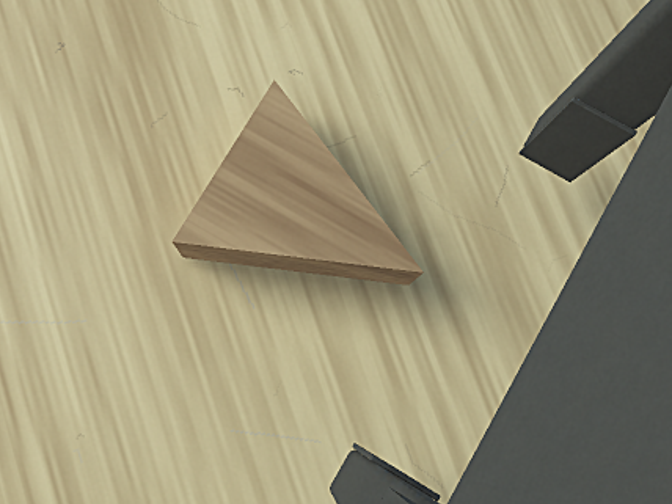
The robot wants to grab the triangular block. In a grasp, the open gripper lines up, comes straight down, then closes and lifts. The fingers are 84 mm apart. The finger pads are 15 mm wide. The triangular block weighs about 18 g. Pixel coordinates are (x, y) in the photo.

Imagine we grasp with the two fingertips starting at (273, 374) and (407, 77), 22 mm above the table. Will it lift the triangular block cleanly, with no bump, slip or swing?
No.
